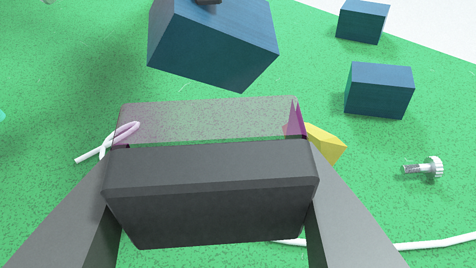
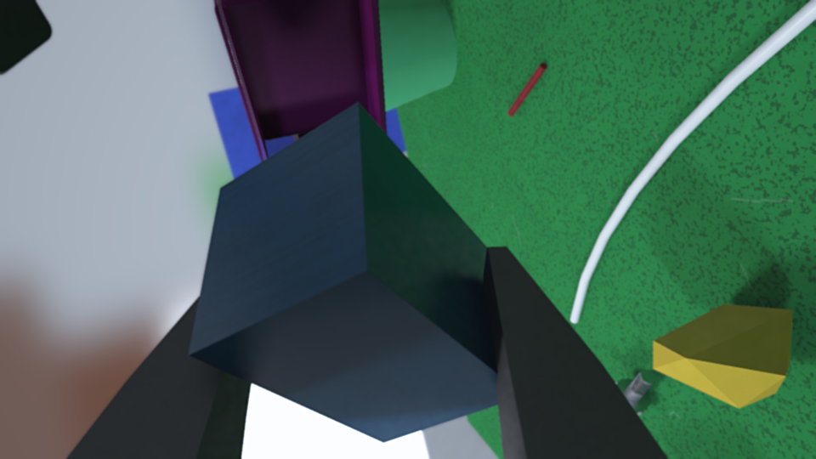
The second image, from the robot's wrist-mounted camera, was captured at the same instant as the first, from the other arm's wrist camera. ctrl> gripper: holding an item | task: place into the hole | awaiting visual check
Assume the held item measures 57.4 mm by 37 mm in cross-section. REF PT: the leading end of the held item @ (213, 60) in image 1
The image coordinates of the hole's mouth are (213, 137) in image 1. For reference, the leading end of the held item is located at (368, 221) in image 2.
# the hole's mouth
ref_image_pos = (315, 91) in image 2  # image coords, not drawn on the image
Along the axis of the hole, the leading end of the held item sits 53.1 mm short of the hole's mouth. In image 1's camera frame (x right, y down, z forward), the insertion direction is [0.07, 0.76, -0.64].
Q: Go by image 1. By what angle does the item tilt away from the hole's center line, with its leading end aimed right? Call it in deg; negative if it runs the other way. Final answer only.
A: 2

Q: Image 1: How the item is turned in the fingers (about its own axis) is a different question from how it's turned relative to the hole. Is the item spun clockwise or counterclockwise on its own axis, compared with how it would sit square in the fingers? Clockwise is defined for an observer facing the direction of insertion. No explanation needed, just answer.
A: counterclockwise

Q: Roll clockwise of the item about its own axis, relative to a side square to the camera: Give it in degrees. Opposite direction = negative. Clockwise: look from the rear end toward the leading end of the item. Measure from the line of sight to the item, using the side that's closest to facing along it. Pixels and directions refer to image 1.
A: -31

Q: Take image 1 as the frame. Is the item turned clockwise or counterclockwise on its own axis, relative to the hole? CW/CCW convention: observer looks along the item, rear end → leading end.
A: counterclockwise

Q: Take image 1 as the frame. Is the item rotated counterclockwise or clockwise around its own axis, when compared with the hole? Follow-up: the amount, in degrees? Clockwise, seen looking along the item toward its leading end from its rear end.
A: 31 degrees counterclockwise

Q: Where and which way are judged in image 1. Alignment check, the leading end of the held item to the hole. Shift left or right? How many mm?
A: 1.1 mm left

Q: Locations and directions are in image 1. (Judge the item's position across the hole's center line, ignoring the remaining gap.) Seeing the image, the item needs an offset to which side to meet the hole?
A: The left

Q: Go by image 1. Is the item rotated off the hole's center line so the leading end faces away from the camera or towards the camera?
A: away

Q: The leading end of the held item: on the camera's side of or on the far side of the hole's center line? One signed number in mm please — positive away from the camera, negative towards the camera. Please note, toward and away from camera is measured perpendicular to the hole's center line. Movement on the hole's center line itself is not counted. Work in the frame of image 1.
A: 2.4

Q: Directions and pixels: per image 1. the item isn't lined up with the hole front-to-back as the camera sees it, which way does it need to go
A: forward, toward the camera
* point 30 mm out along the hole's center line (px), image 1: (212, 87)
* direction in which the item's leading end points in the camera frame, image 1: [0.10, 0.88, -0.47]
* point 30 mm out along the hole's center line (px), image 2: (336, 157)
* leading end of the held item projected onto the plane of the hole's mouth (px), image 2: (323, 92)
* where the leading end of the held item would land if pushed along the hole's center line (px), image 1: (216, 140)
